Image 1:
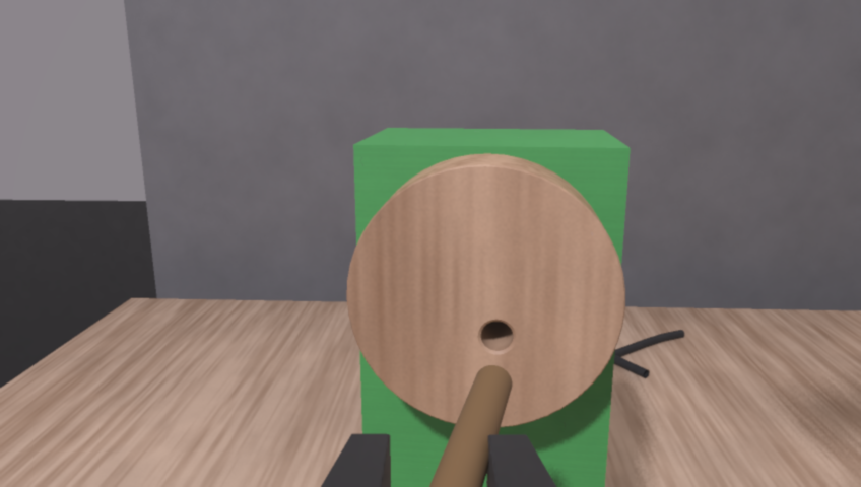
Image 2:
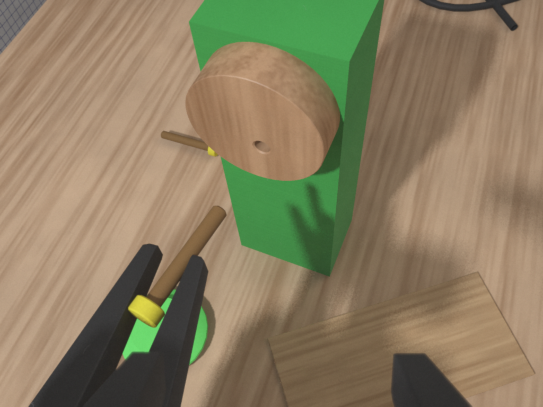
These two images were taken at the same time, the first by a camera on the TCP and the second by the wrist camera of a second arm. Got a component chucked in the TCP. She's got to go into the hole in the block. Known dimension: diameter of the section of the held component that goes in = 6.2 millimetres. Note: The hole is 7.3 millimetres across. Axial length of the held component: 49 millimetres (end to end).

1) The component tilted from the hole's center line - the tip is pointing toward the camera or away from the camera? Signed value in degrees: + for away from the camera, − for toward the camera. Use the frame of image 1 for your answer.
0.3
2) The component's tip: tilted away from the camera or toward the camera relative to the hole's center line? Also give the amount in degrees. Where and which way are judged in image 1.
0.3° away
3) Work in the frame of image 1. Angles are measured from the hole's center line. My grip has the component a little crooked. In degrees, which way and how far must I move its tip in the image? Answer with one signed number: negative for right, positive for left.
7.4°
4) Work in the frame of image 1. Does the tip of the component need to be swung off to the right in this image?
No.
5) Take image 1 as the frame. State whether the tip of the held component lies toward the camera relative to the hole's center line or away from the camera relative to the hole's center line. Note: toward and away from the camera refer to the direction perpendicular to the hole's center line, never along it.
Toward
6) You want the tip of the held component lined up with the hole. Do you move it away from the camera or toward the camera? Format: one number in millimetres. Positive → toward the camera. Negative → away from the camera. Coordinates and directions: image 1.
-8
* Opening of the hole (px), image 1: [496, 337]
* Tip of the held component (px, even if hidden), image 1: [494, 380]
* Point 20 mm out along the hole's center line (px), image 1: [494, 376]
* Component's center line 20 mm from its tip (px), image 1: [472, 442]
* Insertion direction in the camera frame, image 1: [0.12, -0.25, 0.96]
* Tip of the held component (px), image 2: [220, 209]
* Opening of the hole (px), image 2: [261, 147]
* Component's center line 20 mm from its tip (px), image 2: [190, 251]
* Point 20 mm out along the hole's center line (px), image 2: [242, 184]
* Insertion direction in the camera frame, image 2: [0.39, -0.80, 0.46]
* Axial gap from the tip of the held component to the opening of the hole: 37 mm
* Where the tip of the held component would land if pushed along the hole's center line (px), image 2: [260, 135]
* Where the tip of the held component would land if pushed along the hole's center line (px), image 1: [498, 304]
